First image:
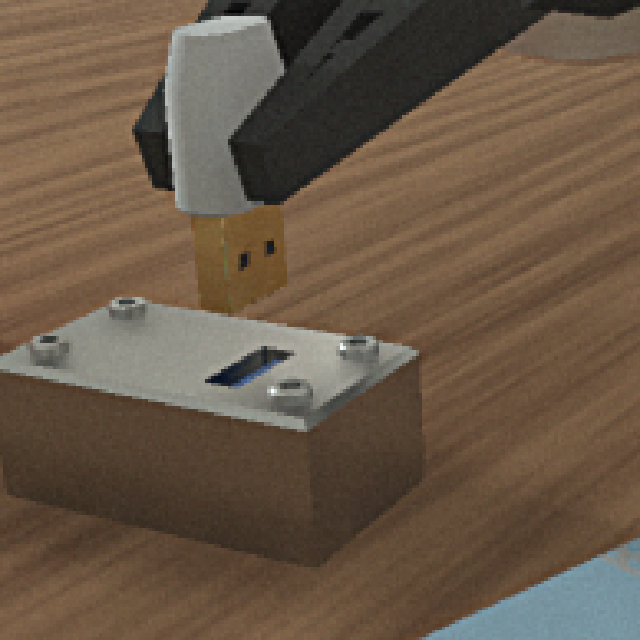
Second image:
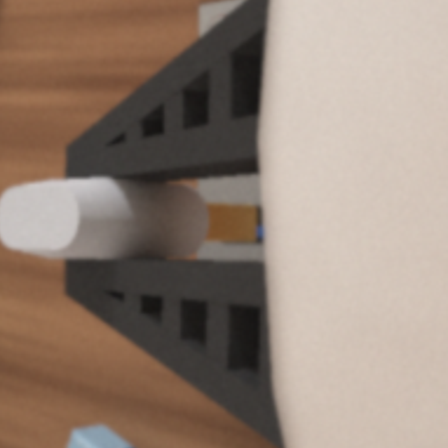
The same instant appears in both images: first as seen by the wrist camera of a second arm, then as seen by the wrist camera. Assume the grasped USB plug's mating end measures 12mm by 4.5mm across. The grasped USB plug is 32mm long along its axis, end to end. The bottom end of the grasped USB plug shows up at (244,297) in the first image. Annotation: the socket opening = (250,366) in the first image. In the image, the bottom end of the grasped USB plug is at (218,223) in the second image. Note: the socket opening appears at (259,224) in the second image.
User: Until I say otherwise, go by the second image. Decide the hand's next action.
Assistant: It's lined up and straight, so push it straight in.

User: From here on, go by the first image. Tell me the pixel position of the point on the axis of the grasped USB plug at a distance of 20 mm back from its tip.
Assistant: (230,130)

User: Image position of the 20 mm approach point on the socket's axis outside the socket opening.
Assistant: (236,206)

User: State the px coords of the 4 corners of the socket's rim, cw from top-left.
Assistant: (202,381), (262,346), (297,352), (237,388)

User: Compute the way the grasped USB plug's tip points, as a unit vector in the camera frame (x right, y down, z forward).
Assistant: [0.01, 0.91, 0.41]

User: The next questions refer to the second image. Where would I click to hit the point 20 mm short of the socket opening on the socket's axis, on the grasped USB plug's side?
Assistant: (161,221)

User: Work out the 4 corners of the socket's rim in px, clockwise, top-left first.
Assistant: (221,205), (300,204), (300,244), (220,243)

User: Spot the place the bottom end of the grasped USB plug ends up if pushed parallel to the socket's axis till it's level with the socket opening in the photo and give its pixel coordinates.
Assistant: (259,225)

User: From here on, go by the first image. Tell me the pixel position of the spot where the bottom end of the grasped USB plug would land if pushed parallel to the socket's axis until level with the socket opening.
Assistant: (250,367)
